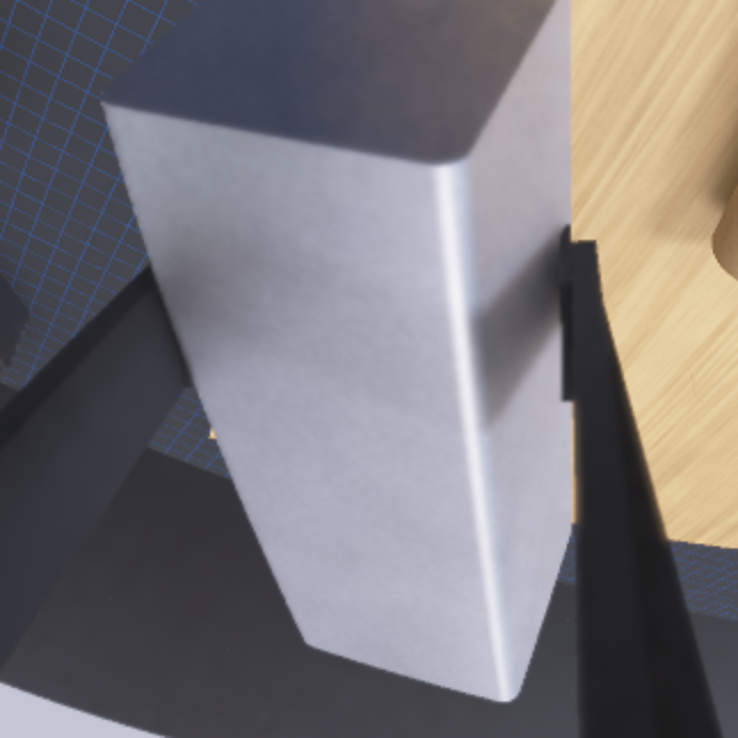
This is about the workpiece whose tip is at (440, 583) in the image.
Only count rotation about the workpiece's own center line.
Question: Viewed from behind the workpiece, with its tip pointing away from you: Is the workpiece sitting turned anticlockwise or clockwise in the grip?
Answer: Clockwise

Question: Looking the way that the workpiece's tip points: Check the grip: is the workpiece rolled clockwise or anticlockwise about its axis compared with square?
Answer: Clockwise

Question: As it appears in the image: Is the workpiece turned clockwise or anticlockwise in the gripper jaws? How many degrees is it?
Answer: Clockwise, 15°

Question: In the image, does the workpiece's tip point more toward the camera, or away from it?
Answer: Away

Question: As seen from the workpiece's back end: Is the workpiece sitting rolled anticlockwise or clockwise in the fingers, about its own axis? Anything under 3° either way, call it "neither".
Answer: Clockwise
